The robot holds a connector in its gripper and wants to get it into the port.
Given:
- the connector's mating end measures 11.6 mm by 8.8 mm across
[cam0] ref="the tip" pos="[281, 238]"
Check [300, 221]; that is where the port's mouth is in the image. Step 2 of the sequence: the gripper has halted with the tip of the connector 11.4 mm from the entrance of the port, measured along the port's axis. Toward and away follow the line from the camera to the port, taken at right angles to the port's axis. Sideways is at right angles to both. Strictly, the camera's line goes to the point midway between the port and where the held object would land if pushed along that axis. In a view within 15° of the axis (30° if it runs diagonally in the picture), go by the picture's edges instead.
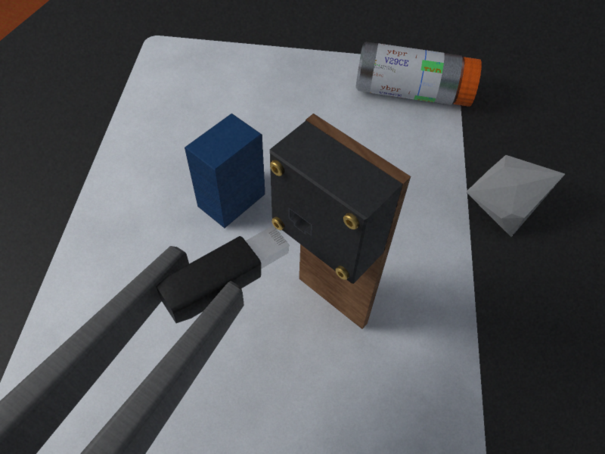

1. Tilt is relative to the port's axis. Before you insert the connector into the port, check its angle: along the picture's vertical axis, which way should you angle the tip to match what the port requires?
Up

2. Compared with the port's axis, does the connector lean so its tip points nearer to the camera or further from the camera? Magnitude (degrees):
Nearer, 4°

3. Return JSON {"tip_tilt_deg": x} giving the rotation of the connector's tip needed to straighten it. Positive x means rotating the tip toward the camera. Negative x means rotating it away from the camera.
{"tip_tilt_deg": -4}

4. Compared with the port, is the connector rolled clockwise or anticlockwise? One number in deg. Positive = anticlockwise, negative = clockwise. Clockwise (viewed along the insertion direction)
-2

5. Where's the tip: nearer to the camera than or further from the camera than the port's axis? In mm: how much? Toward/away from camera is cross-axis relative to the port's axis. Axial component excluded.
Further, 1 mm

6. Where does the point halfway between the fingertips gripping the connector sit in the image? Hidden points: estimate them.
[209, 273]

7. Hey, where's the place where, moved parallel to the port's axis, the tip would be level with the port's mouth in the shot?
[299, 222]
